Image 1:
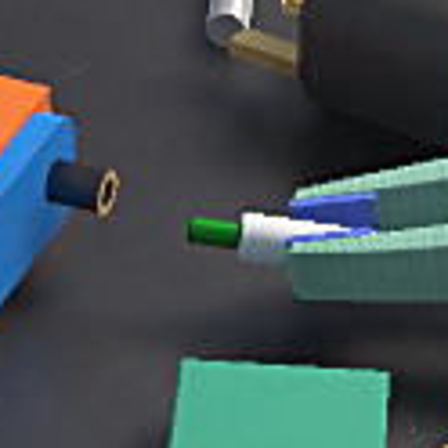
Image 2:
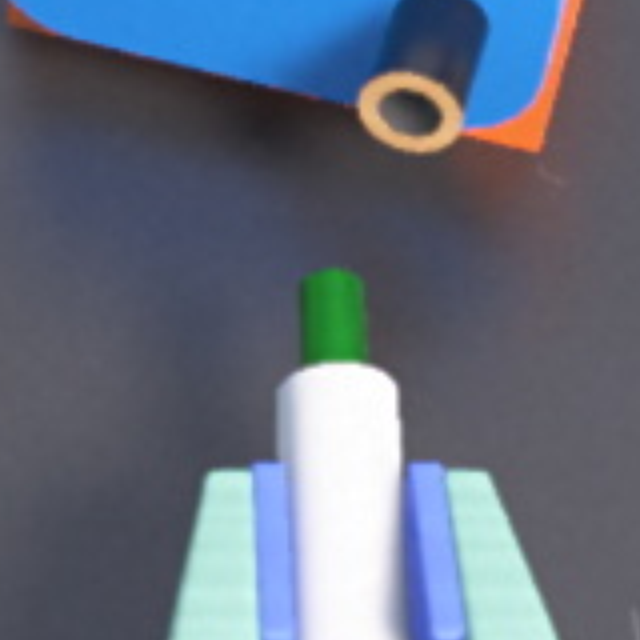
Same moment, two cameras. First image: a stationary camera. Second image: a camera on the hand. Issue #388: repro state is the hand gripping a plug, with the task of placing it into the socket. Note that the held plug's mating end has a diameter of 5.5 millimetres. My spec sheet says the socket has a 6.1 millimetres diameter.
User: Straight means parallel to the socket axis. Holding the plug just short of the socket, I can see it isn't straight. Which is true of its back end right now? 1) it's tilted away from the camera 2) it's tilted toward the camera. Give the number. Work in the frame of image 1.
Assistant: 1

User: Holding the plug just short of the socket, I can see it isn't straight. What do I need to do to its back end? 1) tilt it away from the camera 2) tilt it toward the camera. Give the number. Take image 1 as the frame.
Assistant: 2

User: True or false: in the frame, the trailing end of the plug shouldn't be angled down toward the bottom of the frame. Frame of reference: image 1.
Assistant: False

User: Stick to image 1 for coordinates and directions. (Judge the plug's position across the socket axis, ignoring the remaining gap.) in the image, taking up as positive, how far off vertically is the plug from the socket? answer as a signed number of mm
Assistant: -3.0 mm

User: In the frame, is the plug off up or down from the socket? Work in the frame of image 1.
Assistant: down
